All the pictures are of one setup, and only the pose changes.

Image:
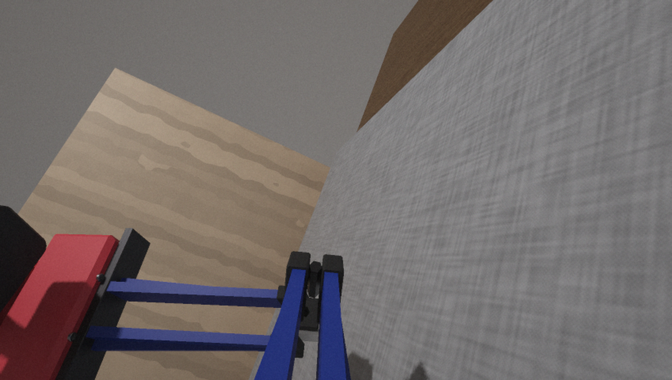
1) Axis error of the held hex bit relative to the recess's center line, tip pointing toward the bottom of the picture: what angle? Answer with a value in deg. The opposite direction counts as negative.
0
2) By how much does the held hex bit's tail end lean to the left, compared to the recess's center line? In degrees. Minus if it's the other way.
0
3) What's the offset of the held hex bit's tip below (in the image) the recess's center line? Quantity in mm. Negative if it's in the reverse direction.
-0.7
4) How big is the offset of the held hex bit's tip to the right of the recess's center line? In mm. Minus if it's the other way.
3.8
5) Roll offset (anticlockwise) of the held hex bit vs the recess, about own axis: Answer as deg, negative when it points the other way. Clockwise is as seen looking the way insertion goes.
-9

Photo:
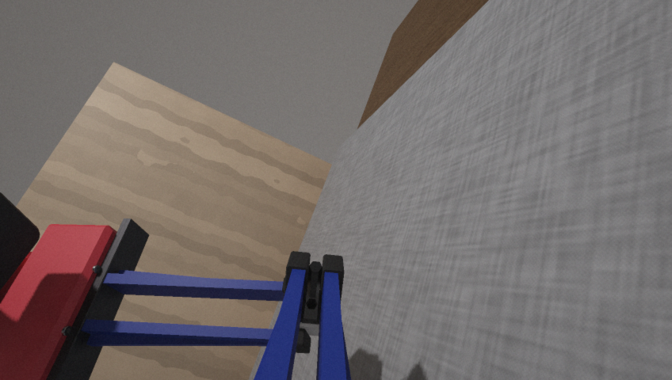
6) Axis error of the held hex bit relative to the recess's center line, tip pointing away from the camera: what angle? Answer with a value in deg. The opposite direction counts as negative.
0
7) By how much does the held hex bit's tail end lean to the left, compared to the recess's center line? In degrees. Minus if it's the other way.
0
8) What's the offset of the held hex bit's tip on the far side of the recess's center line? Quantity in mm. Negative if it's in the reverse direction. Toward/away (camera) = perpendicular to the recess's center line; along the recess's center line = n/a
0.0
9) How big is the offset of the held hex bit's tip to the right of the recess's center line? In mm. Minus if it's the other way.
0.0
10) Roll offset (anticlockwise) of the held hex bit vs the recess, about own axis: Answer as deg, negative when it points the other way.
0

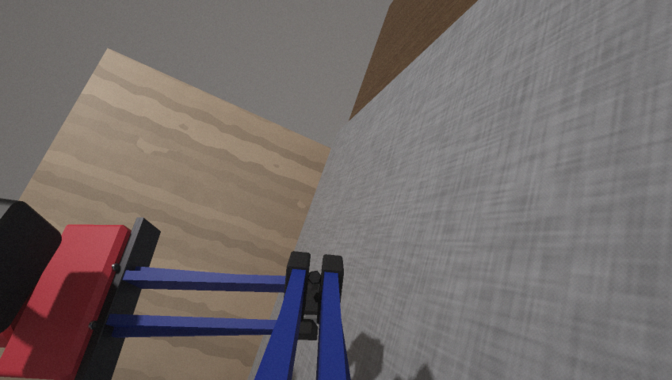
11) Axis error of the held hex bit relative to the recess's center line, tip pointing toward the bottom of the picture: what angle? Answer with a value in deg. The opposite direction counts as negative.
-10
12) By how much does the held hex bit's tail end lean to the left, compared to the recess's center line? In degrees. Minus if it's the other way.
1
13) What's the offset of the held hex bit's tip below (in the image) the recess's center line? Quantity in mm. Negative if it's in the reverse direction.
1.5
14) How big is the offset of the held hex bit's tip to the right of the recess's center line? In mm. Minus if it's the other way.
-3.6
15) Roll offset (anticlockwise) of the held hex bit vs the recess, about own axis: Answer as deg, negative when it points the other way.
13

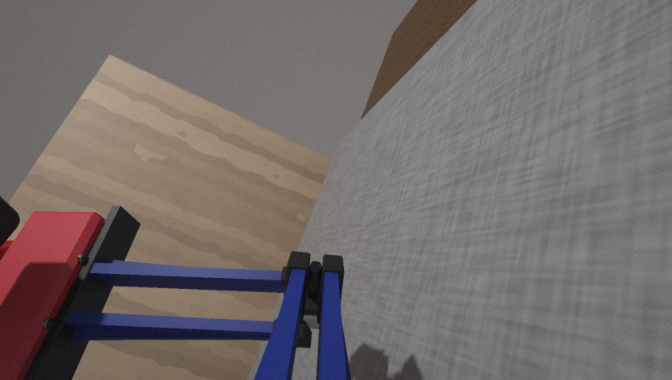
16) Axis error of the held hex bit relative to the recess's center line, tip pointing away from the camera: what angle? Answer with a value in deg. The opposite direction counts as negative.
0
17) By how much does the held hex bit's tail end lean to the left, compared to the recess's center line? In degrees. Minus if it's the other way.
0
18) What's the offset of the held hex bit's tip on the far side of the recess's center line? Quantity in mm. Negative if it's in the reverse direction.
0.0
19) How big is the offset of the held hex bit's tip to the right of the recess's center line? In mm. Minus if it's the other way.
0.0
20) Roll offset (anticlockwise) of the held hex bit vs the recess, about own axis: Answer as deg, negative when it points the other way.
0

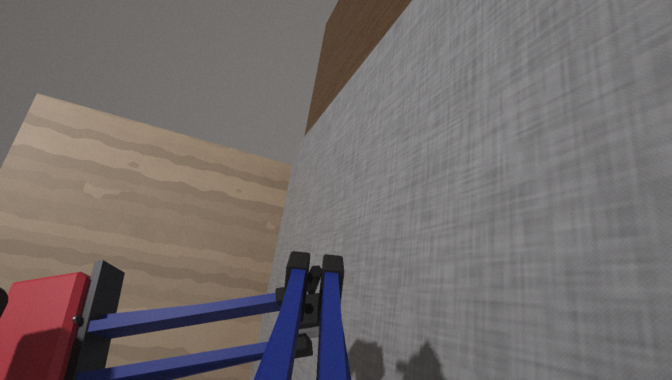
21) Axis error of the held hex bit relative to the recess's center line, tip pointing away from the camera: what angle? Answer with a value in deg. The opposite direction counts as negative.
6
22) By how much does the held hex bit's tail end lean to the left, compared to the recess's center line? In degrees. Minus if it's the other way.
-2
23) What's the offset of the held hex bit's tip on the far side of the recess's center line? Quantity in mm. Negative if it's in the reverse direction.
2.0
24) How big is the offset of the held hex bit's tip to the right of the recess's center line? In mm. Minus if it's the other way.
0.4
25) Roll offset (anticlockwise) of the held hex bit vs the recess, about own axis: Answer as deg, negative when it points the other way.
-1

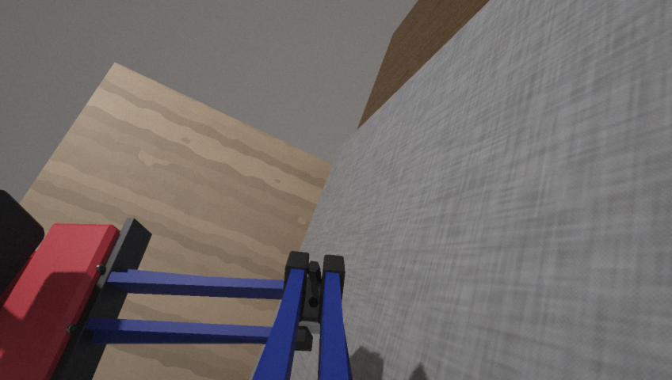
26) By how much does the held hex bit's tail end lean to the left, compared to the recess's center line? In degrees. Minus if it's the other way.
6
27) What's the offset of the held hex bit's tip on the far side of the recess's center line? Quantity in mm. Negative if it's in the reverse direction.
-1.3
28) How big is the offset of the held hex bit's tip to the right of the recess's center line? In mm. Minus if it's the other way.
1.2
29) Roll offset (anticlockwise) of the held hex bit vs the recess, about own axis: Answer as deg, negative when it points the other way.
-5
